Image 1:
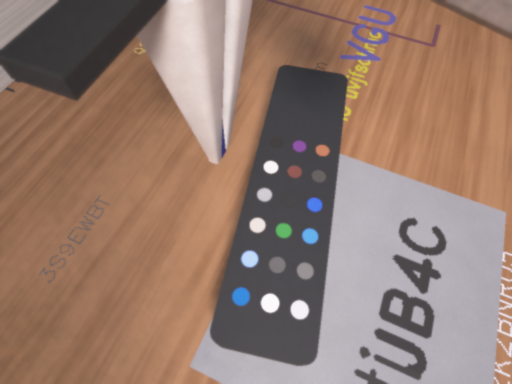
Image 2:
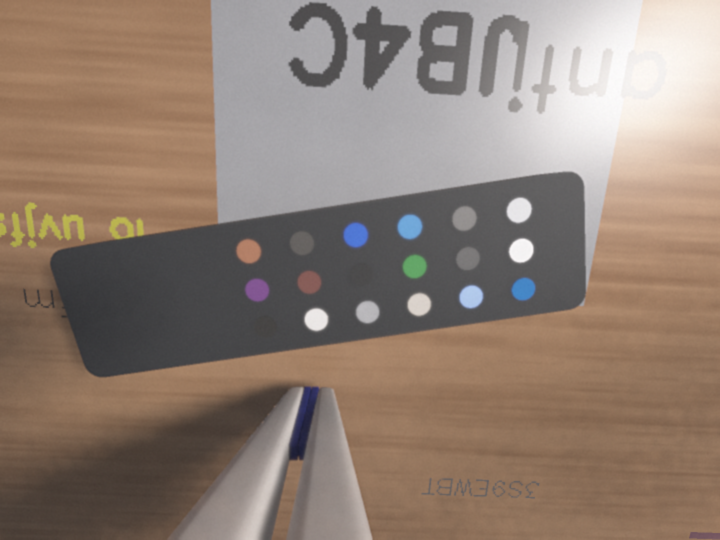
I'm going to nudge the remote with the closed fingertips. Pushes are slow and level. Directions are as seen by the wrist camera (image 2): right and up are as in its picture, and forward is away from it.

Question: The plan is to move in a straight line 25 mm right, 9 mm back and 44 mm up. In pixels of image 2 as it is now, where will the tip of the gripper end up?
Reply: [385, 266]

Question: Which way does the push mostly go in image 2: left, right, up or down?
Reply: up

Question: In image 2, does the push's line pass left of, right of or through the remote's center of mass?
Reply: Right of it

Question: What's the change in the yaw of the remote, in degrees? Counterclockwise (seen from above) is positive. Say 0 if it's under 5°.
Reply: 13
